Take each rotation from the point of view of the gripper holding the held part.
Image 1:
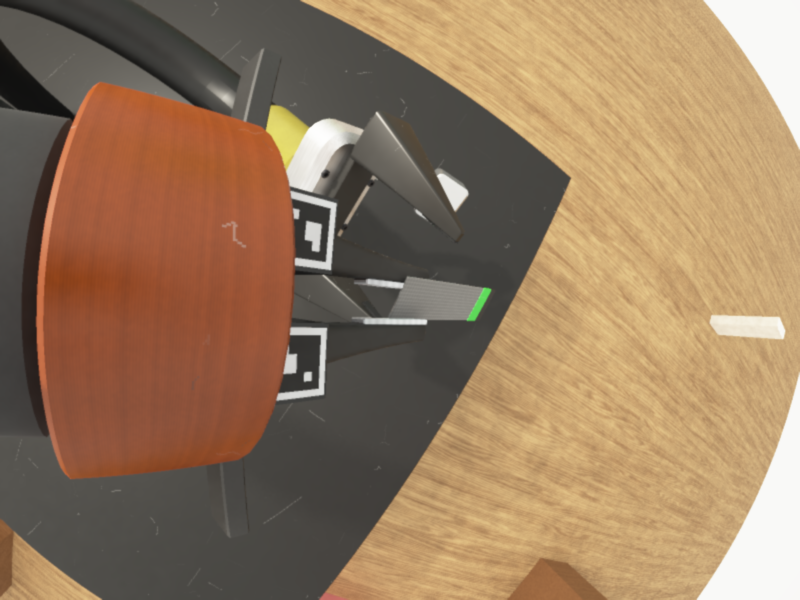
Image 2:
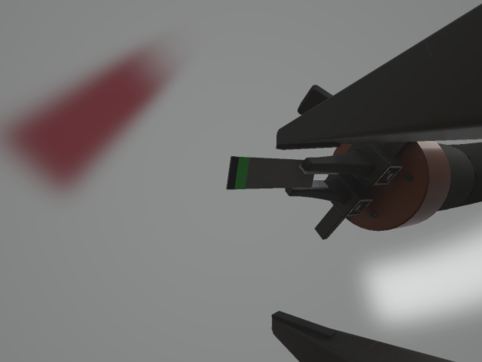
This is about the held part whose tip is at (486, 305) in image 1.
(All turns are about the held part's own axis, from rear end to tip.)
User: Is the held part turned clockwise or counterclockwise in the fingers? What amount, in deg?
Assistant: Clockwise, 29°
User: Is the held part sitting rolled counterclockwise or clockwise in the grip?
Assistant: Clockwise
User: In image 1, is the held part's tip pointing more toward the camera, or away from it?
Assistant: Away
